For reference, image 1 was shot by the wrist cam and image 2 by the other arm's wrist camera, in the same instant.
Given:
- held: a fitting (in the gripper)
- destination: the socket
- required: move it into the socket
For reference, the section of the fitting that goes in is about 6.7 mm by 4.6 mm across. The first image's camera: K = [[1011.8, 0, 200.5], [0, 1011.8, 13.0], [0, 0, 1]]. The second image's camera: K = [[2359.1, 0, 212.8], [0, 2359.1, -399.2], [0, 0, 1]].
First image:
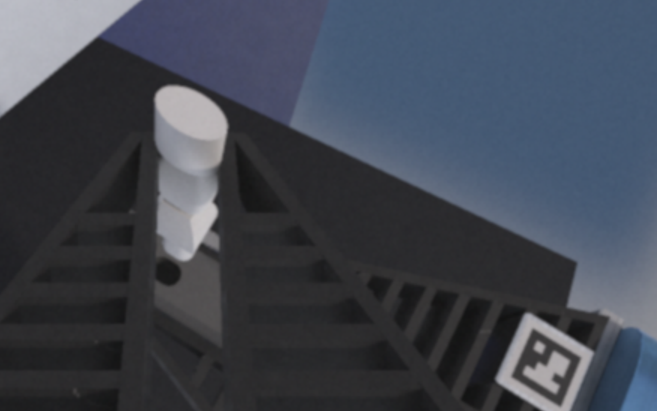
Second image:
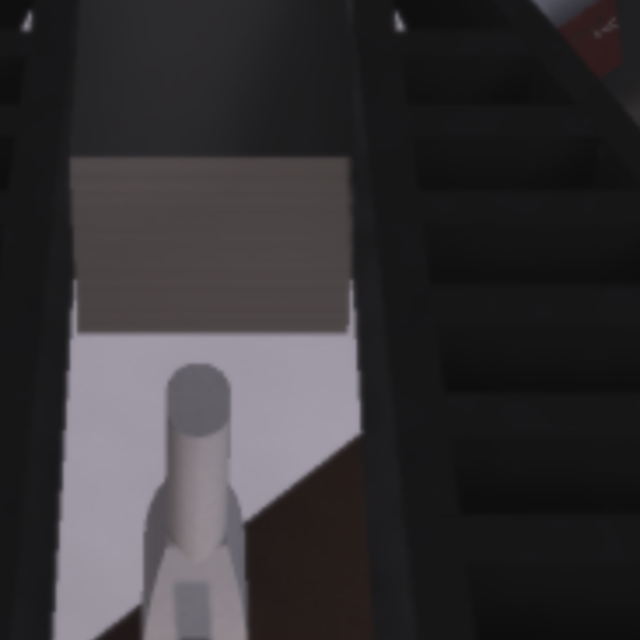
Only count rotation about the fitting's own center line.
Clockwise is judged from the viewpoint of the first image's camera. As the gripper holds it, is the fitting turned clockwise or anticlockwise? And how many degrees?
32° clockwise
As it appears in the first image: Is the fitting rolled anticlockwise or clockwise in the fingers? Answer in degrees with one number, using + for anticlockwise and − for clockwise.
-32
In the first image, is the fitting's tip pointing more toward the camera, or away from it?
Away
